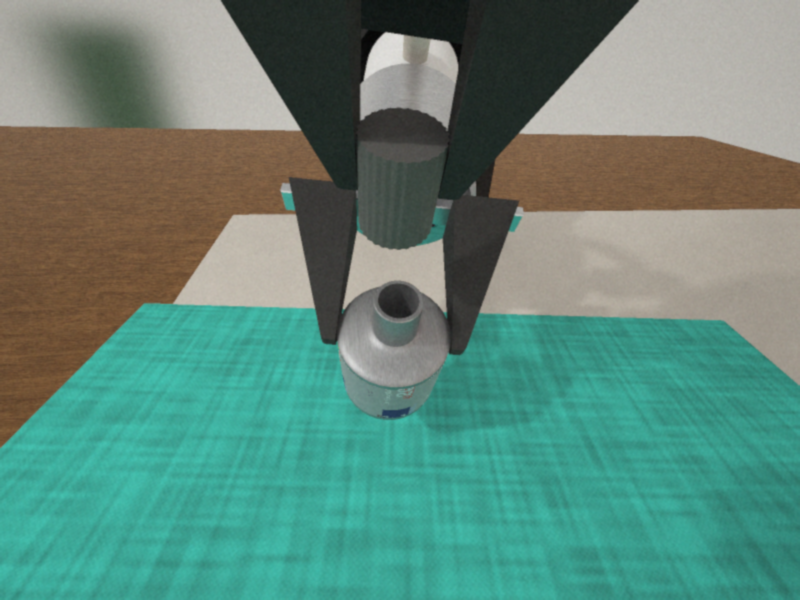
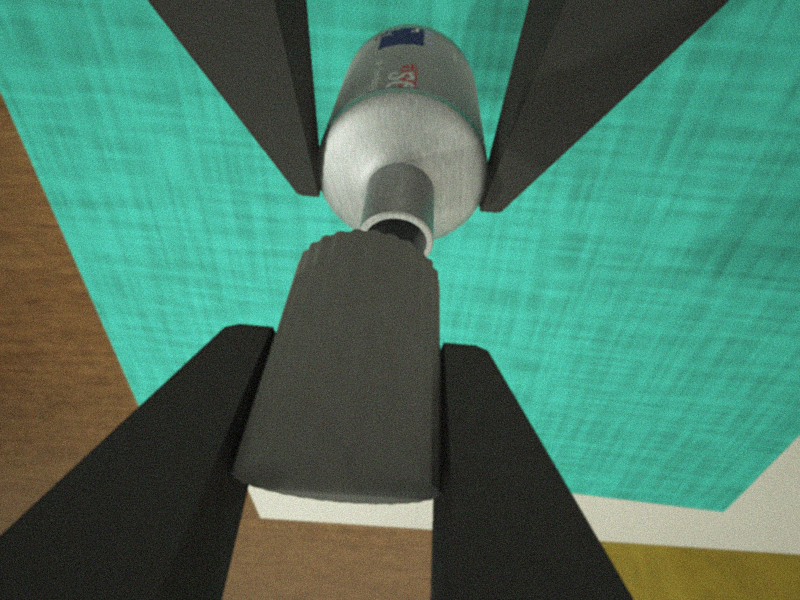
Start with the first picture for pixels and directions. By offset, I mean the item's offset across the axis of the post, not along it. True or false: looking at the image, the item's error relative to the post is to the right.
False
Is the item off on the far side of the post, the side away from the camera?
Yes
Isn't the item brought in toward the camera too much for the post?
No
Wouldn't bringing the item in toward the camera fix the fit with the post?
Yes
